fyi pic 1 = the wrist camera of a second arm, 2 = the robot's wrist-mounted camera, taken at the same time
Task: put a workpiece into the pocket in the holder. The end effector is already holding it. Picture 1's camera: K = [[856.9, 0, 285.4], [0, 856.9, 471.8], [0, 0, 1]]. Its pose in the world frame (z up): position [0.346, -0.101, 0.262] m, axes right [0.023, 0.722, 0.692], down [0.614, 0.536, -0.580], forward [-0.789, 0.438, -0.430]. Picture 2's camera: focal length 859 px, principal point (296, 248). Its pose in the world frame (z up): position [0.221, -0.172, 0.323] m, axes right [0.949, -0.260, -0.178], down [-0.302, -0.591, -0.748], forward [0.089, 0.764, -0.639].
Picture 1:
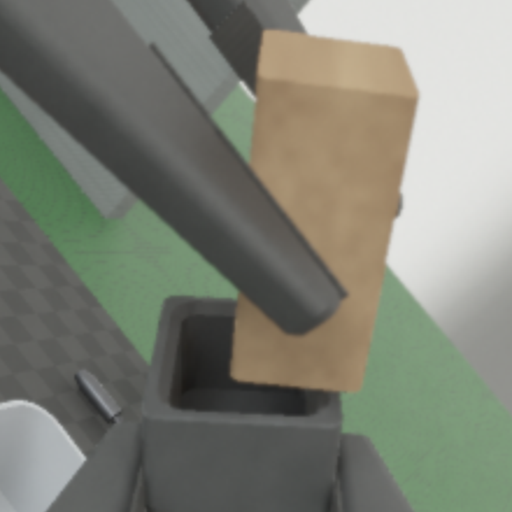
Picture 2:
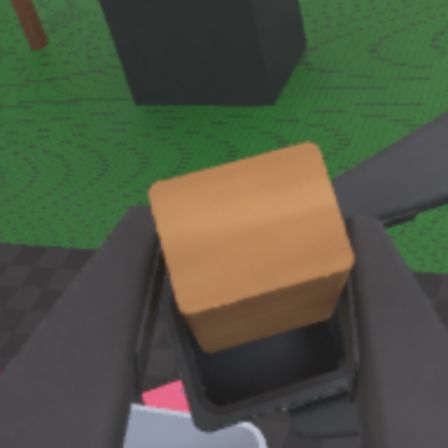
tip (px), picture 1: (296, 343)
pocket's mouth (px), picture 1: (245, 353)
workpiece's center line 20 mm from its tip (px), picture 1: (313, 222)
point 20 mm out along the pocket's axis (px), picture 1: (251, 237)
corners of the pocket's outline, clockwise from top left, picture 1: (182, 304), (313, 312), (319, 410), (166, 402)
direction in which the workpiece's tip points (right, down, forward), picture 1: [-0.11, 0.78, 0.62]
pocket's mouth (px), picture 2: (265, 328)
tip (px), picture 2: (255, 286)
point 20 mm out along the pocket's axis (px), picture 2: (270, 313)
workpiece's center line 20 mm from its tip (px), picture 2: (253, 261)
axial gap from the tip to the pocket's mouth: 2.7 mm
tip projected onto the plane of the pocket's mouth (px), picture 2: (254, 288)
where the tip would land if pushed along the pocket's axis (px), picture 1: (295, 357)
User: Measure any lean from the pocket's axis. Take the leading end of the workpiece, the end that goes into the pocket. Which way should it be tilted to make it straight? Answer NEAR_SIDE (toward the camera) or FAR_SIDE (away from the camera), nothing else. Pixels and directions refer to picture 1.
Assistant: FAR_SIDE
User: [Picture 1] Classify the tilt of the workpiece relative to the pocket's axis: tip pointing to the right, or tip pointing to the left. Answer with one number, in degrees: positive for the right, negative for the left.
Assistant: -3
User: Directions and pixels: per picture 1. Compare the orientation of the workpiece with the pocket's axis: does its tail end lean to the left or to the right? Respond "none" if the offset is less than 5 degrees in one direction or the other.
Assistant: none
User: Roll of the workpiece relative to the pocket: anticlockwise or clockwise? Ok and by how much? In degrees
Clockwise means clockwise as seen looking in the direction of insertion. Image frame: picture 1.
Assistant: 1 degree clockwise
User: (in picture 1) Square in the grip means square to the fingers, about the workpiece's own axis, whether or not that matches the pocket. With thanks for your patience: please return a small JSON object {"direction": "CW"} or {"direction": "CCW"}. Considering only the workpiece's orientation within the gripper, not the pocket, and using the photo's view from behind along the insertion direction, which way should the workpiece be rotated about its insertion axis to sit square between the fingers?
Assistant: {"direction": "CW"}
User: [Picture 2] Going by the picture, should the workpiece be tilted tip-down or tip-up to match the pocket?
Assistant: tip-up
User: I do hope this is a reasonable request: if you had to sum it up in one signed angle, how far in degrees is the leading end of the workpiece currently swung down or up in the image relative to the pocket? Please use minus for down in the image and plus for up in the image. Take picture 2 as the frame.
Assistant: -2°
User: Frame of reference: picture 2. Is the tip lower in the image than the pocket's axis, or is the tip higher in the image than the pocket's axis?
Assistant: higher
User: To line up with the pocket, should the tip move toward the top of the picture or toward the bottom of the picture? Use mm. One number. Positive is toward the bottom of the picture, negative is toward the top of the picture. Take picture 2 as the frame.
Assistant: 7.6
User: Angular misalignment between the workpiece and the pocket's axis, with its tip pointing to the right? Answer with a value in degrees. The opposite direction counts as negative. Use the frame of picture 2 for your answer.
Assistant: 3
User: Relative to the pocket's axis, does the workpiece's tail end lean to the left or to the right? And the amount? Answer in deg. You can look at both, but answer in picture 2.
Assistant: 3 degrees left
